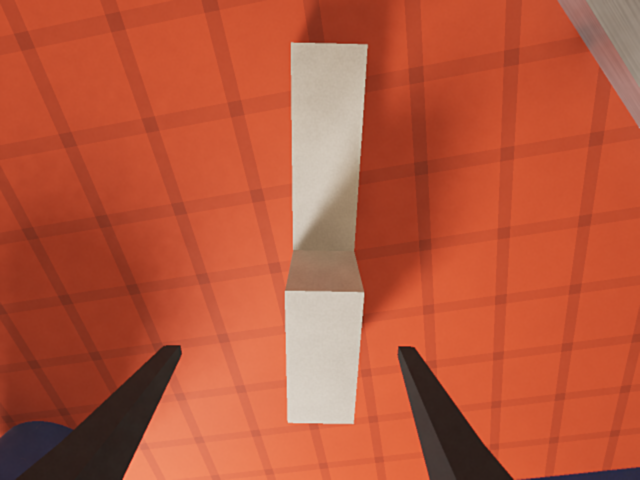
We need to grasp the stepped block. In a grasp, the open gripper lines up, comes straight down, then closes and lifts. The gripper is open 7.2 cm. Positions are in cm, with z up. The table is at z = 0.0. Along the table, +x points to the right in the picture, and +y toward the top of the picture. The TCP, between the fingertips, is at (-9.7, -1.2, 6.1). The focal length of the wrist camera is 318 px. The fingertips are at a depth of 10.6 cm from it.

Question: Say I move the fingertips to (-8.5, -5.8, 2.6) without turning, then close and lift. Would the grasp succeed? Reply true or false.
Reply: true

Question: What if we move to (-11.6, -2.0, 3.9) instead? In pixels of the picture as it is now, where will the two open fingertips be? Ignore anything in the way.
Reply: (159, 325) and (336, 326)

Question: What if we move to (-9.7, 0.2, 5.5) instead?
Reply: (181, 302) and (397, 303)

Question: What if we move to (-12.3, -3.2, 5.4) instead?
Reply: (126, 377) and (317, 378)
